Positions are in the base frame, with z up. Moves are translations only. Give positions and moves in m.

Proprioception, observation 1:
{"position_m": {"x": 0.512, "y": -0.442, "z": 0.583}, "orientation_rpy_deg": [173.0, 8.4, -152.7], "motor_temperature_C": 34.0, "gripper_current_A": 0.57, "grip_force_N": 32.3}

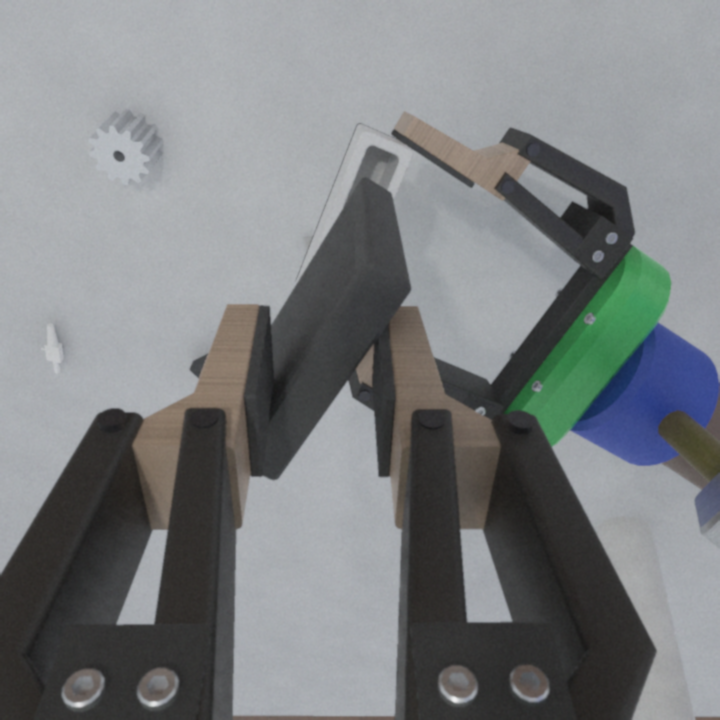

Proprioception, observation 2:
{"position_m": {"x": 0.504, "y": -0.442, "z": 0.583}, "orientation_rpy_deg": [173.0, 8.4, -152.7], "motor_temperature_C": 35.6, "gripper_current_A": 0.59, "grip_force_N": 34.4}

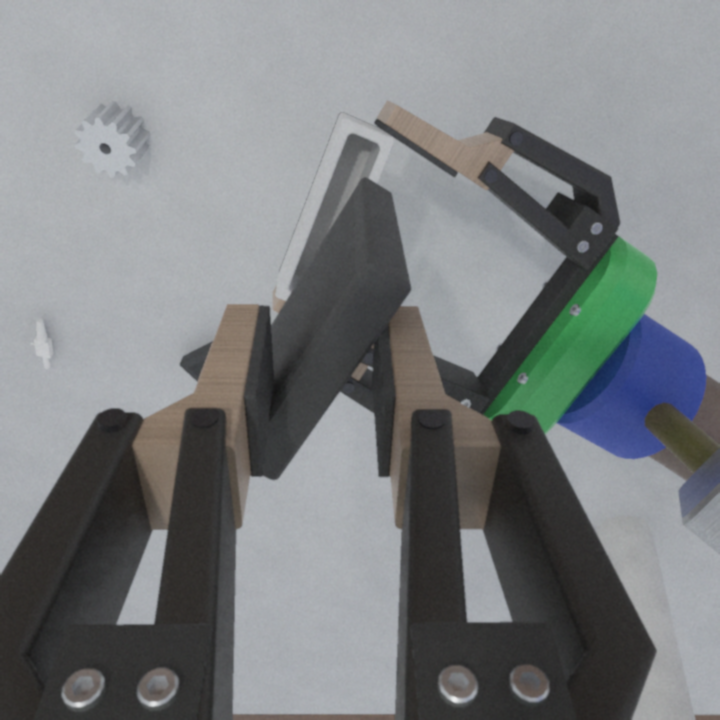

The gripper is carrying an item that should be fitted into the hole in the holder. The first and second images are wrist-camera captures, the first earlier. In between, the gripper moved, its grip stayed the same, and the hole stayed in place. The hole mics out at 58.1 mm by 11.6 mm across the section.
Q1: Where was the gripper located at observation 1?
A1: {"x": 0.512, "y": -0.442, "z": 0.583}
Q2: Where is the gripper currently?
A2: {"x": 0.504, "y": -0.442, "z": 0.583}
